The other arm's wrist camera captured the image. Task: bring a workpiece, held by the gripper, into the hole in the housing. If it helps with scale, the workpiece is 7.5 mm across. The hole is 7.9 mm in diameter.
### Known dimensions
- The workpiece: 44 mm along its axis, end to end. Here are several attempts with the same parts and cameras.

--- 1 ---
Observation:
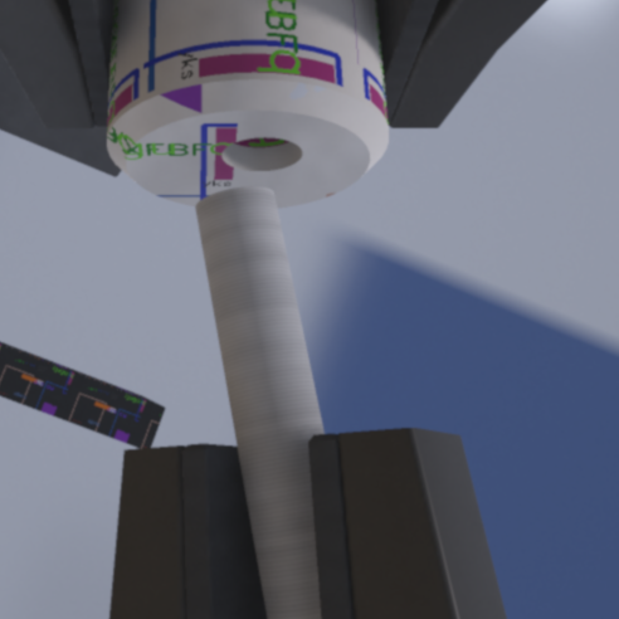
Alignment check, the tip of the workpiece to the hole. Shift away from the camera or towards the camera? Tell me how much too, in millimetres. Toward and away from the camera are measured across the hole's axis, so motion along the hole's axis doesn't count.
2.0 mm away

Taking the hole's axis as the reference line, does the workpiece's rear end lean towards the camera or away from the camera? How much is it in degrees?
4° away

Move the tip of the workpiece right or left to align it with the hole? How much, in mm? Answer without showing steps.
2.7 mm right

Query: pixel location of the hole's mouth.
(262, 155)

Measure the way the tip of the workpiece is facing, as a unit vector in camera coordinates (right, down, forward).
[-0.17, -0.92, 0.35]

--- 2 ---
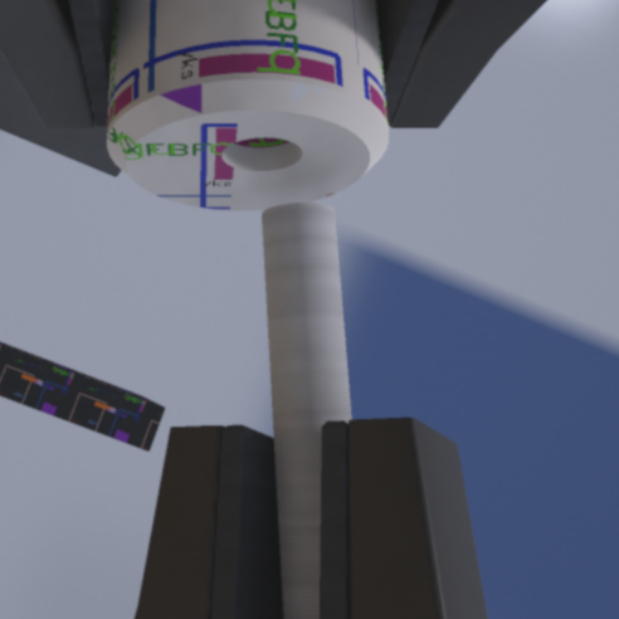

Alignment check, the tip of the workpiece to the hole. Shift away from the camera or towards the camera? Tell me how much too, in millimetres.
6.8 mm towards

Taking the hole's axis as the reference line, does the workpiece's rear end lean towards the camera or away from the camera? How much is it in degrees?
6° away

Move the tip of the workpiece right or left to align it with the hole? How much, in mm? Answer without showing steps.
3.3 mm left

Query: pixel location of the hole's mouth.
(262, 155)

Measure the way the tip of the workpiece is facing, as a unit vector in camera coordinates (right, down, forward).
[-0.03, -0.95, 0.31]
